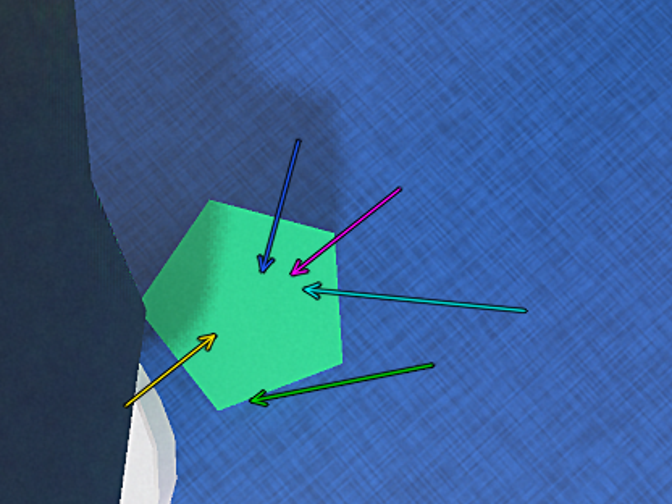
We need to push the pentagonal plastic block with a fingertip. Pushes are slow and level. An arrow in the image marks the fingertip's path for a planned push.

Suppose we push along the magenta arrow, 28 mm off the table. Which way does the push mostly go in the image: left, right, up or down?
left

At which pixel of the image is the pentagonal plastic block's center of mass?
(247, 313)

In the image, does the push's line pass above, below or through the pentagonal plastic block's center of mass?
Through it

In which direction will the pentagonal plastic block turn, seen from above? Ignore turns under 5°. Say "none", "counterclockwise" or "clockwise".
none
